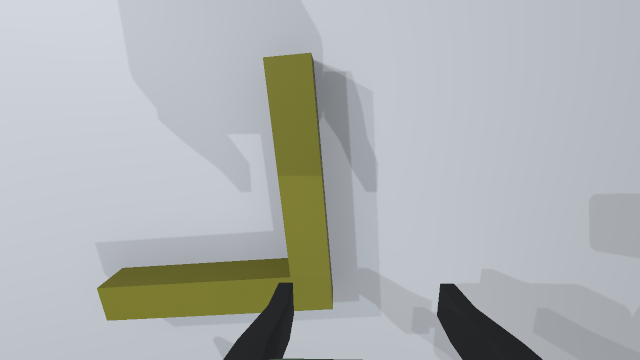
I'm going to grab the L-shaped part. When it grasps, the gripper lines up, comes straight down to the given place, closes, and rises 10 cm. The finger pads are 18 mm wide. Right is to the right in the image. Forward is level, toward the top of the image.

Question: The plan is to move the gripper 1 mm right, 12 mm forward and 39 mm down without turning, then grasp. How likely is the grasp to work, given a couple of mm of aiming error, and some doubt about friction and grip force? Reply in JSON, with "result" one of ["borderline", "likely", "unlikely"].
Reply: {"result": "unlikely"}

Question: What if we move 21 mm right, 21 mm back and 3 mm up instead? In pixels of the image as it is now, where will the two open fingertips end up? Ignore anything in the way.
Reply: (336, 339) and (480, 341)

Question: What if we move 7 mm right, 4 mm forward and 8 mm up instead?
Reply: (306, 303) and (461, 305)

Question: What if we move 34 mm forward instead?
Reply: (291, 235) and (446, 236)

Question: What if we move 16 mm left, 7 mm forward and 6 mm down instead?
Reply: (263, 278) and (402, 279)

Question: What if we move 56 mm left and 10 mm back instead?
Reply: (182, 313) and (321, 314)
